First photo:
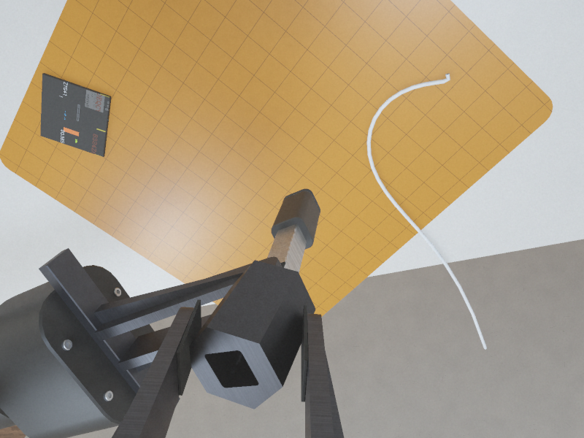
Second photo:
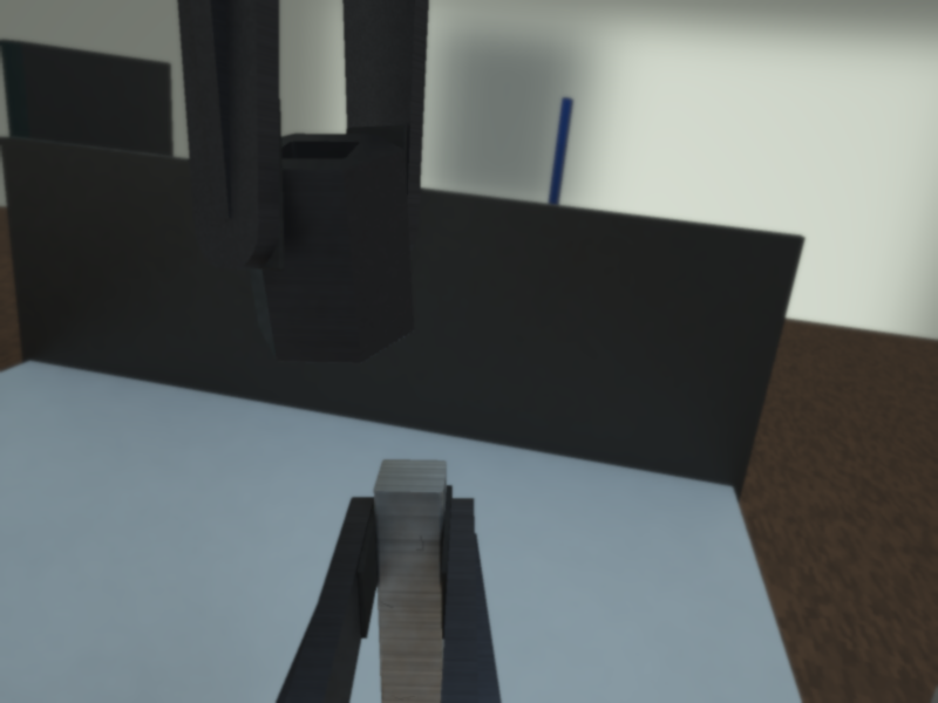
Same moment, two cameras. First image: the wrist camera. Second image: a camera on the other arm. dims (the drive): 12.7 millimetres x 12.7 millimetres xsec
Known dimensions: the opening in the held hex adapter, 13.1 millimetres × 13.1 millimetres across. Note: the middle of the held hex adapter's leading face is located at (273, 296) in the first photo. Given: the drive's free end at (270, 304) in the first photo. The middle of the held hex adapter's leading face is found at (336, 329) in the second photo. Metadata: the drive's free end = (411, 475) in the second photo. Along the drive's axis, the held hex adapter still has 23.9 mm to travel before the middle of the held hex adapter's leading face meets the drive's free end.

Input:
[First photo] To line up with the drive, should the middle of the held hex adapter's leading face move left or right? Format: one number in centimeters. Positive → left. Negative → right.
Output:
0.03
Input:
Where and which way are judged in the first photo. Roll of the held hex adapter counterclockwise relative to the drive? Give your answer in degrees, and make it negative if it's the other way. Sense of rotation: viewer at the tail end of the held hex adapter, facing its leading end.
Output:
-2
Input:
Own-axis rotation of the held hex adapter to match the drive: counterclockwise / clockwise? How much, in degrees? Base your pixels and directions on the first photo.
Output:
Counterclockwise, 2°
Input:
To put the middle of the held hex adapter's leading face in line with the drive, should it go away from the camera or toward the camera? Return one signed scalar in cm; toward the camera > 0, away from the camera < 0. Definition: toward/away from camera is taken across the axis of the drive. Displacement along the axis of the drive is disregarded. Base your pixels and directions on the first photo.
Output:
-2.19
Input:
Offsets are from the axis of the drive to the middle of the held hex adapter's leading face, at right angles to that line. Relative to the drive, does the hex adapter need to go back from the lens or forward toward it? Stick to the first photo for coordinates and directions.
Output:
Back from the lens, 21.9 mm.
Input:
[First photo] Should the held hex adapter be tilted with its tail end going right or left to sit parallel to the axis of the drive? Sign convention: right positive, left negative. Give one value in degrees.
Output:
8
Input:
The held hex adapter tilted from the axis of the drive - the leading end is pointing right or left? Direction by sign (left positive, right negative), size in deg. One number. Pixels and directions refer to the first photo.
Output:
-8
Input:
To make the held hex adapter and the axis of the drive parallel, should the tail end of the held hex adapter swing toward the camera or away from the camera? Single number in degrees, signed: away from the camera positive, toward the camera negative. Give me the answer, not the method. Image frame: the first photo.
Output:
-6
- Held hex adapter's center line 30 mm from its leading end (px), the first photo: (238, 356)
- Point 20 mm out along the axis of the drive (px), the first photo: (260, 335)
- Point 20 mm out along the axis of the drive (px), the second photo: (409, 375)
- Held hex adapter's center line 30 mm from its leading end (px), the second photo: (319, 179)
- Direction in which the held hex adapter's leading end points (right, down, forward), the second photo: [0.01, 0.88, 0.48]
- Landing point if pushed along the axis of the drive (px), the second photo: (341, 439)
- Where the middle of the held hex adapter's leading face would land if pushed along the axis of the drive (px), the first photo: (284, 262)
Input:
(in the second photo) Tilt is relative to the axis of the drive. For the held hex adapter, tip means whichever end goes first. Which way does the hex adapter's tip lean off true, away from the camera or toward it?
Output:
Away
